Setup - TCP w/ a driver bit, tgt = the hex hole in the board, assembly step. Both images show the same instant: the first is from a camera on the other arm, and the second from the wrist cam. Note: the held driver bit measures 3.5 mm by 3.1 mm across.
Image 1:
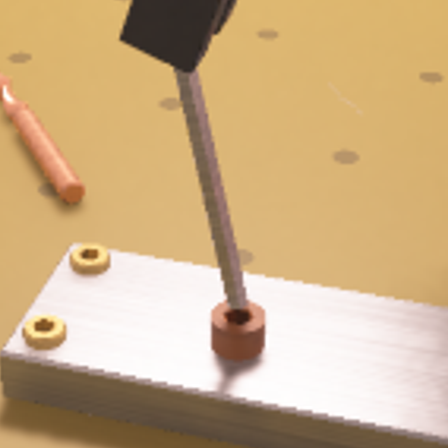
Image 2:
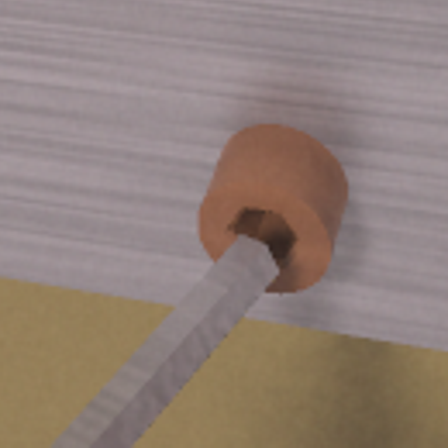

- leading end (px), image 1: x=238, y=305
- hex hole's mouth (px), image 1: x=238, y=315
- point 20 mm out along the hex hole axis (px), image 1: x=241, y=202
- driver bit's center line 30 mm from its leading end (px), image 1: x=196, y=116
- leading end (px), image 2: x=255, y=259
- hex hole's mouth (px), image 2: x=263, y=237
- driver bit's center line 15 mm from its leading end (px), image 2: x=119, y=415
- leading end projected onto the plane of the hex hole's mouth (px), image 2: x=262, y=237
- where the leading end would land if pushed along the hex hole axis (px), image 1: x=237, y=315
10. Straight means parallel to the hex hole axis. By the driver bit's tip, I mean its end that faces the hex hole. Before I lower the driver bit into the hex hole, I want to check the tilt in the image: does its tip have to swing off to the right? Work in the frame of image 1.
No
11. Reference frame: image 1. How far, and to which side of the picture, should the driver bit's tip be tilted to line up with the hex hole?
13° to the left
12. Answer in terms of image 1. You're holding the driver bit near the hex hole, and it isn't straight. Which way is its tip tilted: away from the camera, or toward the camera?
toward
